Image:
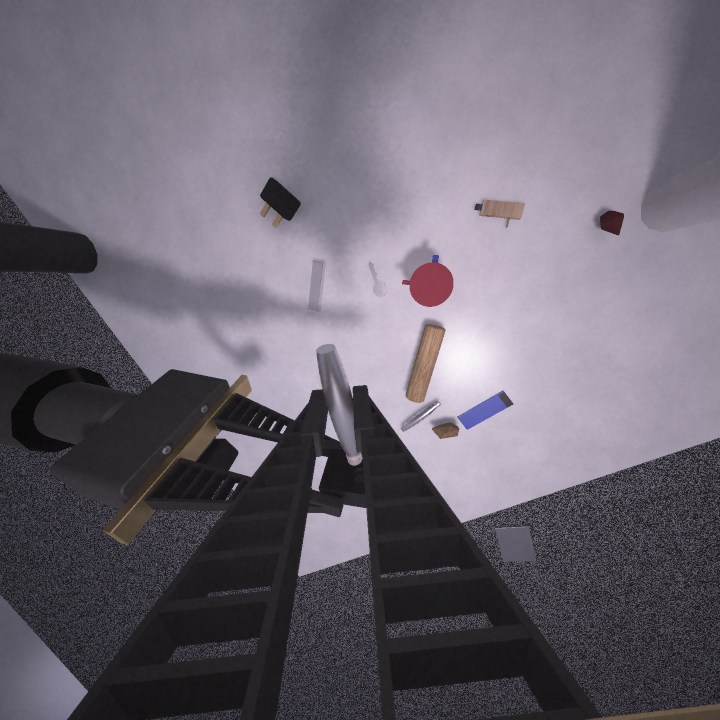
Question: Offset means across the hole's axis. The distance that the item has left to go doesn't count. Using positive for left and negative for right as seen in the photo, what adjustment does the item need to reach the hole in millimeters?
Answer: -1.7 mm
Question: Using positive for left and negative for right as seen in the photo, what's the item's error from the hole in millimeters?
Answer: +1.7 mm
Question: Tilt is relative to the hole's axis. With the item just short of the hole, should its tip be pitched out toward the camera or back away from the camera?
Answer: Back away from the camera
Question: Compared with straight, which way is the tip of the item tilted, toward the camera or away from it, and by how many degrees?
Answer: Toward the camera, 7°
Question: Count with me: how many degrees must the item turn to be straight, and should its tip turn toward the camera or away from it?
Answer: 7 degrees, away from the camera.
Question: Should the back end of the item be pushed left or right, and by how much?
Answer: Right, 5°
